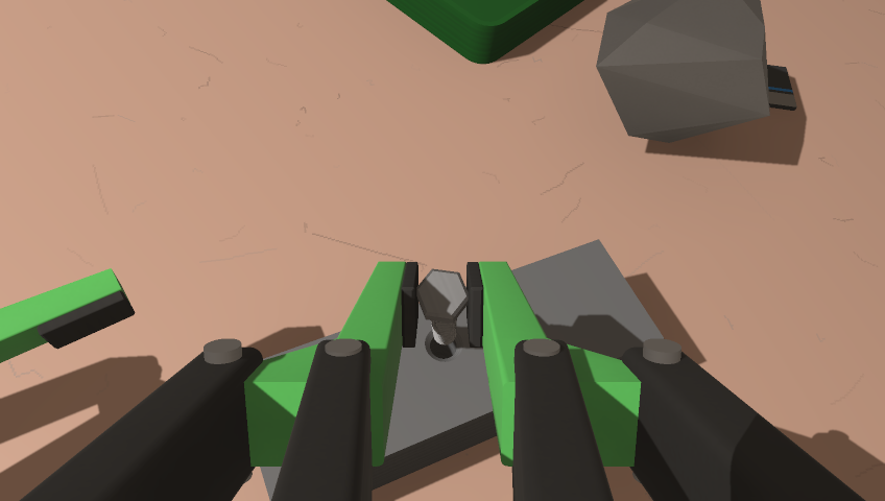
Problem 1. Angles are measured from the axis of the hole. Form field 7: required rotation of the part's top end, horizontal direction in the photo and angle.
Right, 3°

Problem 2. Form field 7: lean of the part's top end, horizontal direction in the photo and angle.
Left, 3°

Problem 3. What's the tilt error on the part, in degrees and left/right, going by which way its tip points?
3° right

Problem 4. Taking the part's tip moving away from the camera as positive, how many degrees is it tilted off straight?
15°

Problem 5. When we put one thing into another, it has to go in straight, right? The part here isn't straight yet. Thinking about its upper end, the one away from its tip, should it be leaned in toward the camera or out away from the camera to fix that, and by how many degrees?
Out away from the camera, 15 degrees.

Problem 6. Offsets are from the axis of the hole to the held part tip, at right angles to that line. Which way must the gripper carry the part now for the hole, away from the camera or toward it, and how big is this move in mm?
Toward the camera, 1.4 mm.
